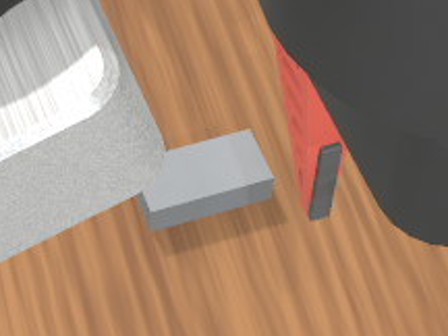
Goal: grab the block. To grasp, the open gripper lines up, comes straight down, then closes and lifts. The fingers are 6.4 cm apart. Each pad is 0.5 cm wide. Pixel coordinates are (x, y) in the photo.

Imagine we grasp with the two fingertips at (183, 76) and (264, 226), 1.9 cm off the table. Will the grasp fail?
Yes
